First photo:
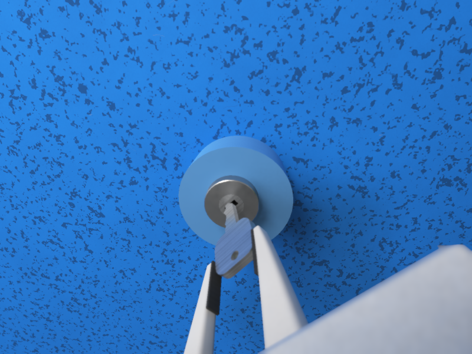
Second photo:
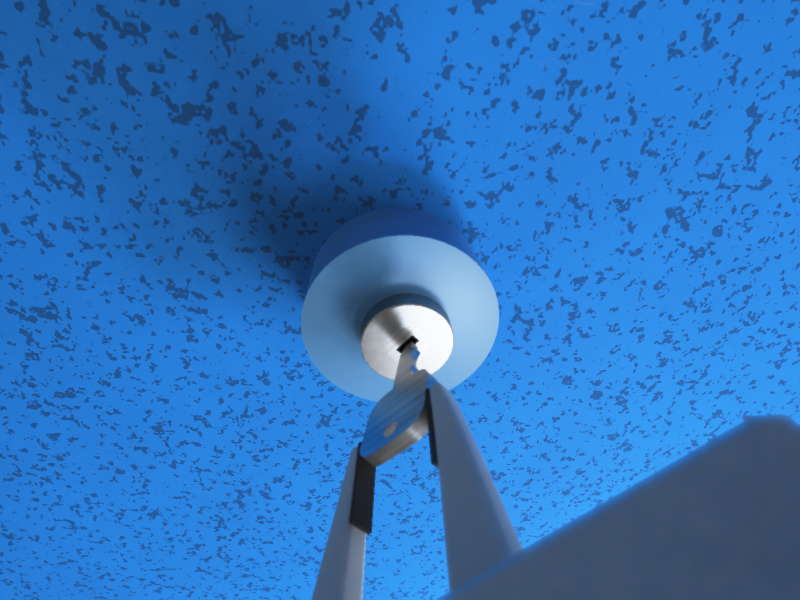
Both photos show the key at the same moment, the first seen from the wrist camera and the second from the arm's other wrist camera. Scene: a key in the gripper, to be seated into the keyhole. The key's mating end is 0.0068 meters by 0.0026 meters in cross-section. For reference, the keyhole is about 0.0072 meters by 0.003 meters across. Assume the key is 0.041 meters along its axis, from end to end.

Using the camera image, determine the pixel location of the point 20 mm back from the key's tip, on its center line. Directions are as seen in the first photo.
(232, 230)

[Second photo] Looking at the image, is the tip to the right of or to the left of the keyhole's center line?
right

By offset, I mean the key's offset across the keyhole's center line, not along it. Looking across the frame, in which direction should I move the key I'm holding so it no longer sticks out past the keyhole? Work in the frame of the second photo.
To the left.

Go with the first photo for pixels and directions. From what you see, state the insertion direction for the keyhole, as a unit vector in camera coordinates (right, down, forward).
[0.07, -0.38, 0.92]

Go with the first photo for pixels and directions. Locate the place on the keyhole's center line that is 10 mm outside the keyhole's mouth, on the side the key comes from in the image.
(229, 215)

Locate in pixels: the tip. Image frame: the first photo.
(228, 205)

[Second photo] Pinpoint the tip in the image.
(412, 346)

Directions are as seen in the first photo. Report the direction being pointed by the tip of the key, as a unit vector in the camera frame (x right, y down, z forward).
[-0.12, -0.43, 0.89]

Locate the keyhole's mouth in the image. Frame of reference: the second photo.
(407, 345)

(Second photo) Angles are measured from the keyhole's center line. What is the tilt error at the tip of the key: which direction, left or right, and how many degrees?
Right, 10.5°

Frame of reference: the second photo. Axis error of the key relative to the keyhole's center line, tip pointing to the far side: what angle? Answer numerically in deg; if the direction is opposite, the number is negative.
5.3

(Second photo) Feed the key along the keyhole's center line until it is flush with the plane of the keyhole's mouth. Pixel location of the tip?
(412, 345)

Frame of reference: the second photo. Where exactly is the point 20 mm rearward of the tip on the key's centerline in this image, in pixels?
(404, 387)

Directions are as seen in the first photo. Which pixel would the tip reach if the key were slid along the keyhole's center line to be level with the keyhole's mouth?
(228, 205)

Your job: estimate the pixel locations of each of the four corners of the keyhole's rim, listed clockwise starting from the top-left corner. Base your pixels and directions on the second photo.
(395, 349), (412, 334), (419, 340), (402, 355)

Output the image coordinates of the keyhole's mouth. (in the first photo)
(231, 205)

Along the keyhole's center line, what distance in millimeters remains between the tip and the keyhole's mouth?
0.5 mm

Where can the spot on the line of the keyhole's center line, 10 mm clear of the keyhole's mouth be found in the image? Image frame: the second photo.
(410, 365)
